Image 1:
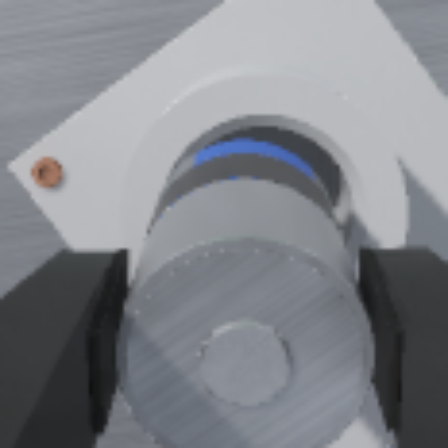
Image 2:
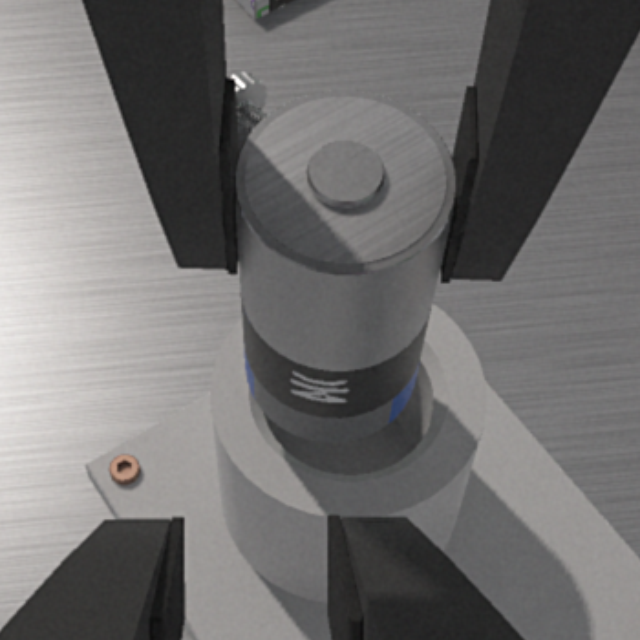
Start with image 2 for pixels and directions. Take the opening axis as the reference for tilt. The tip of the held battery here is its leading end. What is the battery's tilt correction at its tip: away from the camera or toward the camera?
The tip needs 4° toward the camera.
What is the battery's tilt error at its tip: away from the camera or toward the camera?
The tip is off by 4° away from the camera.
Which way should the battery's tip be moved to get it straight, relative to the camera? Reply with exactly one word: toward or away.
toward
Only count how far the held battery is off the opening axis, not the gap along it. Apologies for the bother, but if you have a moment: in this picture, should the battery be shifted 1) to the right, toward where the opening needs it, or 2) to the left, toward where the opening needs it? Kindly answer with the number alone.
1
